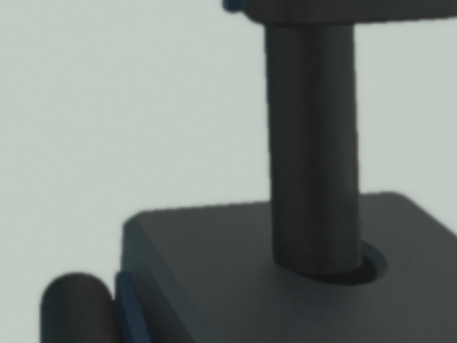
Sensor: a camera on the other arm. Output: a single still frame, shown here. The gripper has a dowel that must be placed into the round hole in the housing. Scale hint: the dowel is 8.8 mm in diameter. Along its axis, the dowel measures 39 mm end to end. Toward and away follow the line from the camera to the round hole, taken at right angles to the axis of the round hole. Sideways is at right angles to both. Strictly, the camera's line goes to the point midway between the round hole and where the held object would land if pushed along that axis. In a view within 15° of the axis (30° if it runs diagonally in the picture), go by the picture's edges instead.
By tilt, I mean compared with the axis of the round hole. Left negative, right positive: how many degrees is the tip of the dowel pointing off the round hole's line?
8°

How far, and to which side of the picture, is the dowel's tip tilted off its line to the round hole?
8° to the right

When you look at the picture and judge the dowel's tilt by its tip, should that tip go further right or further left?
The tip should go further left.

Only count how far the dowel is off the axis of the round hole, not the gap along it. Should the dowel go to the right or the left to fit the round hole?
It should go to the right.

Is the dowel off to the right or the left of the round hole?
It's off to the left.

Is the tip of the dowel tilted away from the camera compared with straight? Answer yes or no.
no

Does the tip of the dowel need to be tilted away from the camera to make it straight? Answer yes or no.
yes

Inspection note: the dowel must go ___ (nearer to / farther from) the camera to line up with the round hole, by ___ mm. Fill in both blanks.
Farther from, 3.4 mm

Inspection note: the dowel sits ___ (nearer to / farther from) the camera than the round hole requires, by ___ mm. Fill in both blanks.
Nearer to, 3.4 mm
